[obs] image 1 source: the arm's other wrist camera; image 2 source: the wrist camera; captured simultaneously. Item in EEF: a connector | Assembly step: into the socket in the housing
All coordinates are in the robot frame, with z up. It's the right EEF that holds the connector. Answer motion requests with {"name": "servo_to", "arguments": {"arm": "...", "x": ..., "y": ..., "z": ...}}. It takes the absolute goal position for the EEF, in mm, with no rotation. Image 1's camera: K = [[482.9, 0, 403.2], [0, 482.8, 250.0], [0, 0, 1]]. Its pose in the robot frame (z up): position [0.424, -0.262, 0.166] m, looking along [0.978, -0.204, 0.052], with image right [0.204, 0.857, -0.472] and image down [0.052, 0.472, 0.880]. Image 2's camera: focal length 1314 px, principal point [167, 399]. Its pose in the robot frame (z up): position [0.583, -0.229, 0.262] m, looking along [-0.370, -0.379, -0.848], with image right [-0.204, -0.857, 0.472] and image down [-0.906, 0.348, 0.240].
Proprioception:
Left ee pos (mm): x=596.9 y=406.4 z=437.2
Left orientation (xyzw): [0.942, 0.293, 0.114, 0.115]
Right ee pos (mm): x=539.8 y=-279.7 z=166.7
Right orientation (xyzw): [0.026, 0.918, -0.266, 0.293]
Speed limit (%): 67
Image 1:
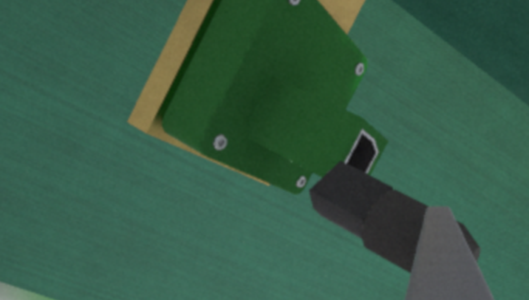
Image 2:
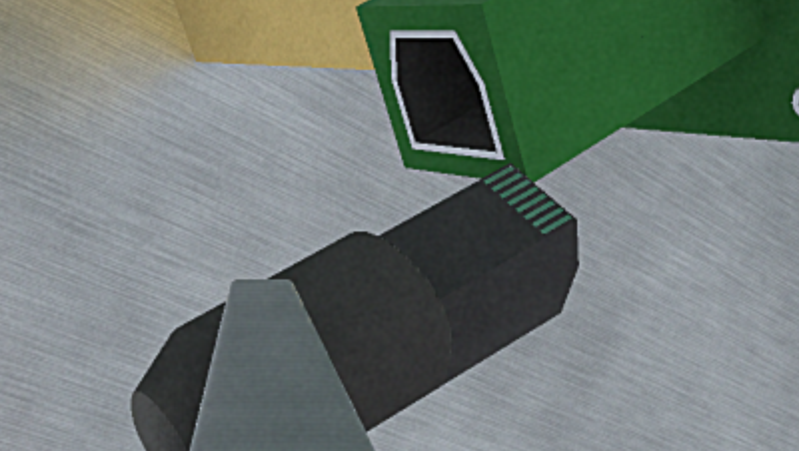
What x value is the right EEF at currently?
539.8
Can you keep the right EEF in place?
{"name": "servo_to", "arguments": {"arm": "right", "x": 539.8, "y": -279.7, "z": 166.7}}
